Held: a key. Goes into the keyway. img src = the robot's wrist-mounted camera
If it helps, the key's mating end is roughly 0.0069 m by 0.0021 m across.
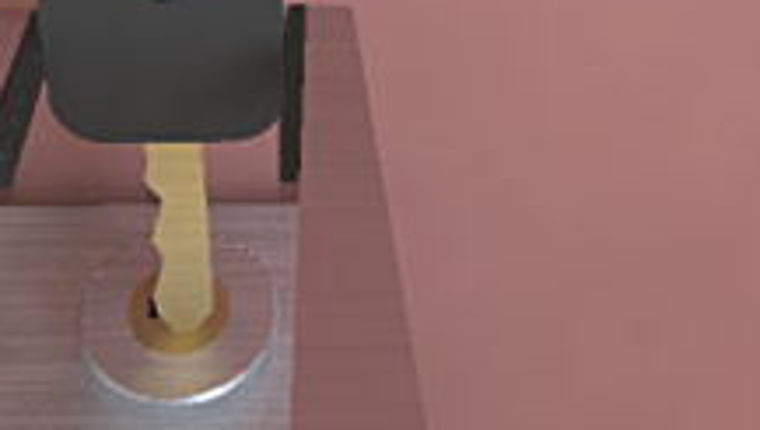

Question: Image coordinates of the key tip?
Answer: (185, 324)

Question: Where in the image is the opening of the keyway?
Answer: (179, 309)

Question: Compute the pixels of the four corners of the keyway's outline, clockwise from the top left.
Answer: (149, 299), (209, 299), (208, 318), (147, 319)

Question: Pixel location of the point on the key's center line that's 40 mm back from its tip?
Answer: (166, 63)

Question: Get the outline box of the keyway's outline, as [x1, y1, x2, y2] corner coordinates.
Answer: [147, 299, 209, 319]

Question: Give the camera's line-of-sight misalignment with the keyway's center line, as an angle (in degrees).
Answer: 38.7 deg

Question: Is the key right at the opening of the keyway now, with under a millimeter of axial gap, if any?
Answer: yes

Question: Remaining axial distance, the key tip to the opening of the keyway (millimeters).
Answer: 0 mm

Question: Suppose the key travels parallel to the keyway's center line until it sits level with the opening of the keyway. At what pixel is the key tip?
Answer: (185, 326)

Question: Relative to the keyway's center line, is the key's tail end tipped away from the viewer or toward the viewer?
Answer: away

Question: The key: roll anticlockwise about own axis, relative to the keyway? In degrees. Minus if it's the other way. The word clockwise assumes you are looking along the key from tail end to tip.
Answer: -2.6

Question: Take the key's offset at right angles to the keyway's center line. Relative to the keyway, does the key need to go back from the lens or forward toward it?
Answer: Back from the lens, 2 mm.

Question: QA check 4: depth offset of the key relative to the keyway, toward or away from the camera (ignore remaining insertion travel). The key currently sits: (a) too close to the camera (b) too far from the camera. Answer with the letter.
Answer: a

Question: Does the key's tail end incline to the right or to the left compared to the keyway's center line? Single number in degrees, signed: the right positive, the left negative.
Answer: -3.3
